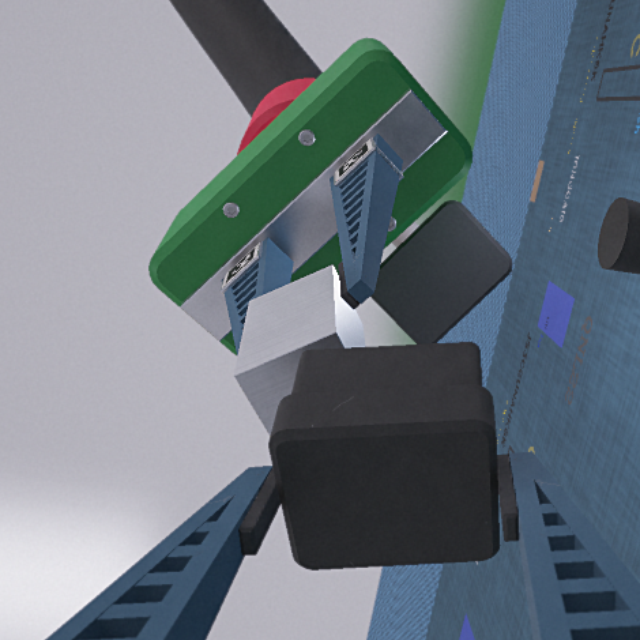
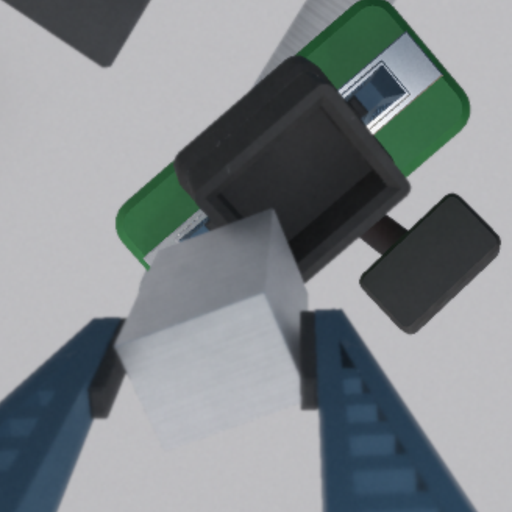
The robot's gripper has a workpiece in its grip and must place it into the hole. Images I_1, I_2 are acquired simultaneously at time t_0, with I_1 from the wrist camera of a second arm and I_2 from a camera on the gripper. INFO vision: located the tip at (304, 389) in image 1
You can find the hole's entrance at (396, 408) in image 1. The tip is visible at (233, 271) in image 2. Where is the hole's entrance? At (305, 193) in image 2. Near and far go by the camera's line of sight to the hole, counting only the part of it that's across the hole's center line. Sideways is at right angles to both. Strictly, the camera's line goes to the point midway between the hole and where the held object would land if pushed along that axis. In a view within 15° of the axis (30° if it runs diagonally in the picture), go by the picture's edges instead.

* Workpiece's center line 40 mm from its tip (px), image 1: (307, 315)
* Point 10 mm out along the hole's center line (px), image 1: (398, 377)
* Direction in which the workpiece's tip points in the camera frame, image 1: [0.17, 0.42, -0.89]
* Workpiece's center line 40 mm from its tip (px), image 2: (214, 368)
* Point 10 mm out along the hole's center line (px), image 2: (317, 209)
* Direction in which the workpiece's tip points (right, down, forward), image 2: [-0.04, -0.28, 0.96]
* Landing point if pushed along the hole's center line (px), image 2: (226, 254)
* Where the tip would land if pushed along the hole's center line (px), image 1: (298, 417)
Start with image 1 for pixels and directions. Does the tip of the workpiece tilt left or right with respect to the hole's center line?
Right
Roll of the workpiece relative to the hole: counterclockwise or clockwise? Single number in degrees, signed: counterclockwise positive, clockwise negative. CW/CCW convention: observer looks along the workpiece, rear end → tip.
-18
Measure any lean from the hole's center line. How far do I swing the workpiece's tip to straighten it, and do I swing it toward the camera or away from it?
11°, away from the camera
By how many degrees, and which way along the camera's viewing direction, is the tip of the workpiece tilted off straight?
11° toward the camera
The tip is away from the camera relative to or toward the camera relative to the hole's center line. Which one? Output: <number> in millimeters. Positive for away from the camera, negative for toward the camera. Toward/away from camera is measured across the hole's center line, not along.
5
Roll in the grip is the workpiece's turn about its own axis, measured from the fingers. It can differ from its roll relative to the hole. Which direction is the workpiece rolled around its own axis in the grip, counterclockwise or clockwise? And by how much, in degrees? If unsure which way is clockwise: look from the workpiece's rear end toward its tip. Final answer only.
Counterclockwise, 19°
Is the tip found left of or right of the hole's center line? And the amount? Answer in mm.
Left, 17 mm
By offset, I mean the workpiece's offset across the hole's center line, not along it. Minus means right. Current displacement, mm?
17 mm
